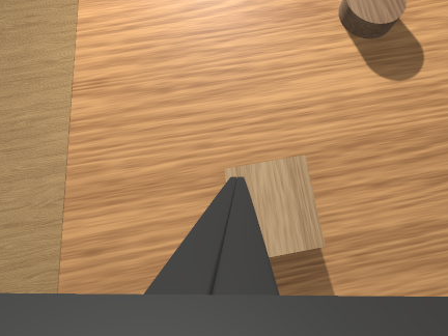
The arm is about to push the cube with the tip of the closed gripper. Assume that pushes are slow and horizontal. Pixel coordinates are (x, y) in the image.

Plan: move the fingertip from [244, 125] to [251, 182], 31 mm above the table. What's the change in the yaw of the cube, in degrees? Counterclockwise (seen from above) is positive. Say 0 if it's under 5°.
20
